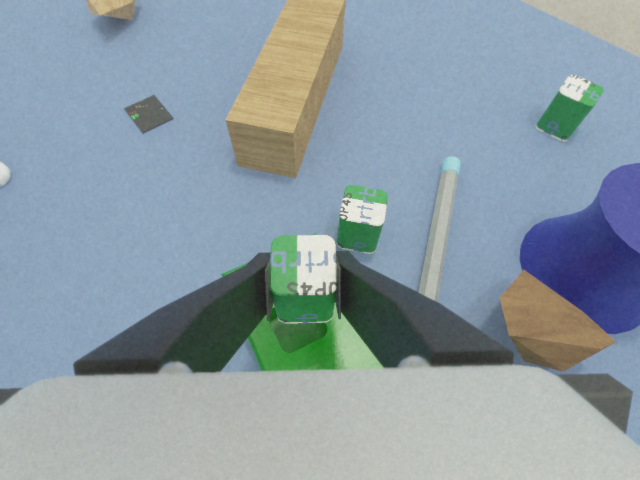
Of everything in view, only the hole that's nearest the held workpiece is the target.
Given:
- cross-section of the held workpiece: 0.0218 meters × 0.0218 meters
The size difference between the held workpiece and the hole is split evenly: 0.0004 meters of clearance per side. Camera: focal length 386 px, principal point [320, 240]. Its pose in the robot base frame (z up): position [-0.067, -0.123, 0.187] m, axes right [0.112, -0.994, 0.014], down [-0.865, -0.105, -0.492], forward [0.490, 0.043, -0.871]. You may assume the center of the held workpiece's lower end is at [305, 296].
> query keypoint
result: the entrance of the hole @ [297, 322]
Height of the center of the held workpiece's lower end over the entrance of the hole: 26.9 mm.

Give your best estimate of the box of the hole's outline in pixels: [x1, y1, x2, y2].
[264, 291, 330, 356]
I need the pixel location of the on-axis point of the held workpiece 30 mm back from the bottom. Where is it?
[303, 263]
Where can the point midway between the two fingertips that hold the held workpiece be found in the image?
[304, 273]
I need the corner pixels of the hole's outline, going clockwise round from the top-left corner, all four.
[264, 311], [308, 291], [330, 333], [285, 356]
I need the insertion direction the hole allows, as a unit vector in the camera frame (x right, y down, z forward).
[-0.01, 0.49, 0.87]
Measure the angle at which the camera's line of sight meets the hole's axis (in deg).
18°
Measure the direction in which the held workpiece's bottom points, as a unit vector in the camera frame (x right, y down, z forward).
[-0.01, 0.49, 0.87]
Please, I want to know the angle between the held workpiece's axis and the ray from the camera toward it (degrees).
21°
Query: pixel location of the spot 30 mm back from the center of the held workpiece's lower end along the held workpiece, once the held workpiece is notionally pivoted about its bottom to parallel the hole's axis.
[303, 263]
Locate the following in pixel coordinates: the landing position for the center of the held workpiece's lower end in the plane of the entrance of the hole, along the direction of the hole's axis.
[306, 317]
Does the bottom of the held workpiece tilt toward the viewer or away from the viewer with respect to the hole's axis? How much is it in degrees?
0°
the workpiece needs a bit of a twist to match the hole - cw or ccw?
ccw
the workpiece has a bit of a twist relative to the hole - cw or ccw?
cw
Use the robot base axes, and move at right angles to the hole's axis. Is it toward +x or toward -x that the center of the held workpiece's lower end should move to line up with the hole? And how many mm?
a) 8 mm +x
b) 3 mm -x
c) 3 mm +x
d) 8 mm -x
b
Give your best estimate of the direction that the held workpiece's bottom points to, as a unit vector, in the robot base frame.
[0.00, 0.00, -1.00]
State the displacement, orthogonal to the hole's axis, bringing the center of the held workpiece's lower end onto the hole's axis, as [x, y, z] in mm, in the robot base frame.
[-2.5, 3.7, 0.0]
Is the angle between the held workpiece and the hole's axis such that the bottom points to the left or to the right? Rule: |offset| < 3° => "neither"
neither
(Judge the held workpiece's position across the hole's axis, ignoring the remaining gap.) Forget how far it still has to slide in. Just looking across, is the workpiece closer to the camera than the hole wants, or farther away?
farther away
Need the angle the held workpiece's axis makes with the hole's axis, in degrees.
0°
